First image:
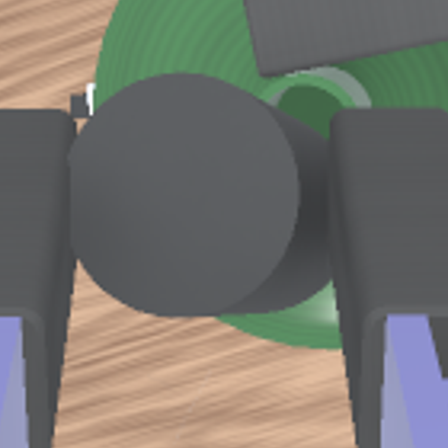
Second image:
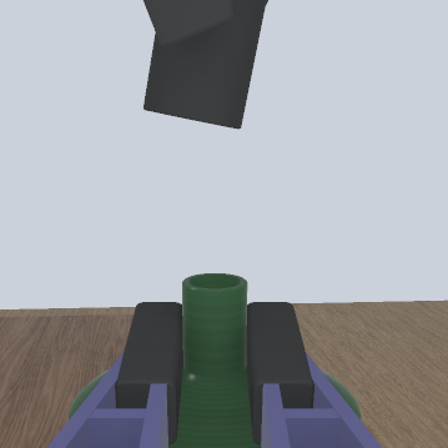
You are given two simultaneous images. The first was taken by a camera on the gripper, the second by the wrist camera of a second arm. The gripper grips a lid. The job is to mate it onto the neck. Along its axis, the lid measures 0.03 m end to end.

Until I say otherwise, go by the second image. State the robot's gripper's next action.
Tilt the lid's tail end 11° left, pivoting on its leading end. Shift the lid 4.2 mm right and 1.9 mm toward the camera. Then push it straight on.

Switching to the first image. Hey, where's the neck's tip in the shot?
(303, 133)

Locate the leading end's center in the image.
(257, 212)

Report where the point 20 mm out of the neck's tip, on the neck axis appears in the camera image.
(281, 151)

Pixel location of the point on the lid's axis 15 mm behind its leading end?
(221, 204)

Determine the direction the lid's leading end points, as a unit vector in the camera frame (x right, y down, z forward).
[0.24, 0.09, 0.97]

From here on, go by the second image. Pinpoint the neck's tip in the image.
(214, 281)

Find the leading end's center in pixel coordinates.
(192, 119)

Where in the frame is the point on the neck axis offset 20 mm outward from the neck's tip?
(214, 179)

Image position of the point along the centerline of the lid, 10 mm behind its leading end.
(202, 64)

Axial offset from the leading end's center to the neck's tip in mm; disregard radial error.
30.9 mm

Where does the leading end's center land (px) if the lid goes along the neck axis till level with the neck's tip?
(193, 278)

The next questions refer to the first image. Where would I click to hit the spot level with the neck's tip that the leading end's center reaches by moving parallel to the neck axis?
(295, 173)

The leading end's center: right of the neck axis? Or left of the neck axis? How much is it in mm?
0.9 mm left

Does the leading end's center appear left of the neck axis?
Yes
